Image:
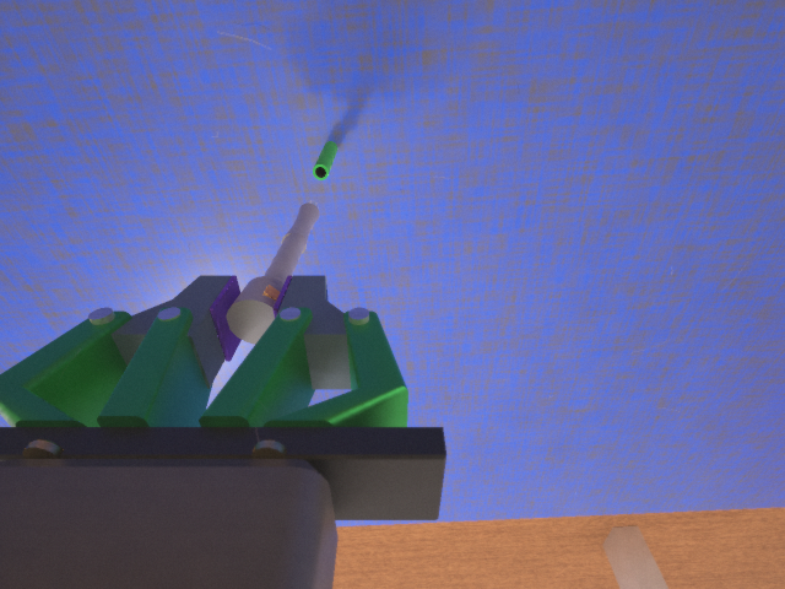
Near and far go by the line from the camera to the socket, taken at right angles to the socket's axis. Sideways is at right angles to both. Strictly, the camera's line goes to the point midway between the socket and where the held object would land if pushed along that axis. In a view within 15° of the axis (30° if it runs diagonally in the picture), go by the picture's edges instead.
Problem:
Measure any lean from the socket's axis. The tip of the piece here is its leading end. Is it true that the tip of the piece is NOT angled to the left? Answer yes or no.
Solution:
yes
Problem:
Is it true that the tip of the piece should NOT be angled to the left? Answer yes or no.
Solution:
no
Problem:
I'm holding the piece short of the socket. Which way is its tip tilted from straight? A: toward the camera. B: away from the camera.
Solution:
B
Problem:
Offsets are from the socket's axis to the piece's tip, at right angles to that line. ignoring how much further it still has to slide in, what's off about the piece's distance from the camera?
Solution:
it's too far
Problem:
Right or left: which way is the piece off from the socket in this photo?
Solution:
It's off to the right.
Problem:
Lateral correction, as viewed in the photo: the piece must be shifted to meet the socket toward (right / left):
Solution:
Left
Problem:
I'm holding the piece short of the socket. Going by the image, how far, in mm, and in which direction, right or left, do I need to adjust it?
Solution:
2.4 mm, left
